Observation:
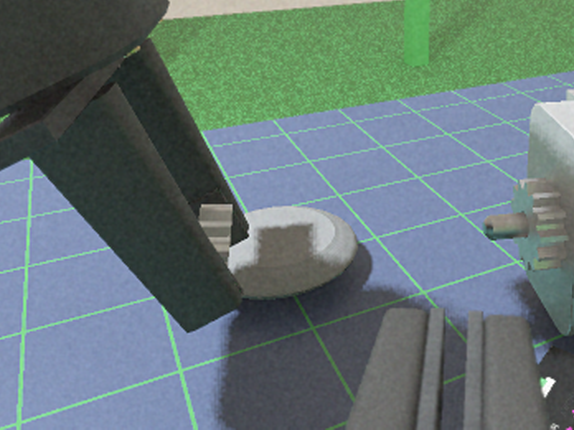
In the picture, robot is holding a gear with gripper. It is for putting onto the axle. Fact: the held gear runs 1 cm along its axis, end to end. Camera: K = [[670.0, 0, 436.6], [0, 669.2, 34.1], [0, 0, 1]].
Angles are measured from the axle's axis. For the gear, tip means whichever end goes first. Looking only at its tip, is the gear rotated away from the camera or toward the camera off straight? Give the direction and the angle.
Away from the camera, 5°

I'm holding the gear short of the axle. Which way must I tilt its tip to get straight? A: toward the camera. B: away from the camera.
A

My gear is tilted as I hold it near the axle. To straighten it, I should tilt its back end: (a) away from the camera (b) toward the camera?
a

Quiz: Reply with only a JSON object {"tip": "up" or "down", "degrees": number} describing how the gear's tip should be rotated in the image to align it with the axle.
{"tip": "up", "degrees": 5}

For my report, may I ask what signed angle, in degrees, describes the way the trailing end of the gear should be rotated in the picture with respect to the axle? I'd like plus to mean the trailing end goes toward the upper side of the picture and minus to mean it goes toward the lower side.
-5°
